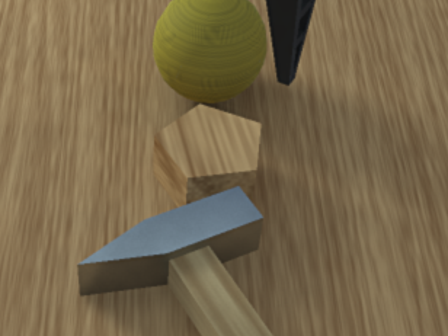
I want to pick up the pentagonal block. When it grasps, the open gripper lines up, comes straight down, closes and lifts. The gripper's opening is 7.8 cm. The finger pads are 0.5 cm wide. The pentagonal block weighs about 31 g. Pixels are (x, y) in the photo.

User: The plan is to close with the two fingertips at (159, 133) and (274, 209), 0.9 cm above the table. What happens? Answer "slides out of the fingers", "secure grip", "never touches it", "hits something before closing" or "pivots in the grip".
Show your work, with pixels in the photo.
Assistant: Way in: clear.
The fingers overlap it by 1.8 cm from their tips.
Width at the pads: 5.1 cm
Once gripped, the pads press on it head-on.
Weight: about 31 g
Center of mass: (210, 161), 0.4 cm horizontally from the middle of where it's gripped
The pads can hold that.
Answer: secure grip
